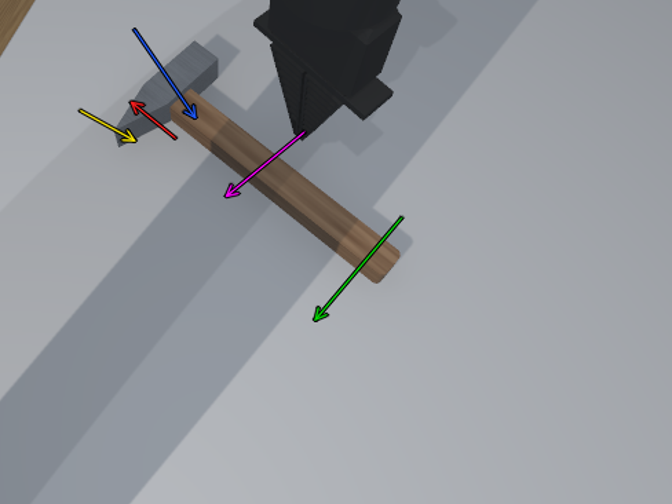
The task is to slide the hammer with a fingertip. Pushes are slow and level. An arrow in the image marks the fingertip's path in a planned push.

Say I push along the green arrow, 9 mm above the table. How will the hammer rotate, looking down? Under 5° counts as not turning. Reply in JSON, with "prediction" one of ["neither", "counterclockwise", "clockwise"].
{"prediction": "clockwise"}
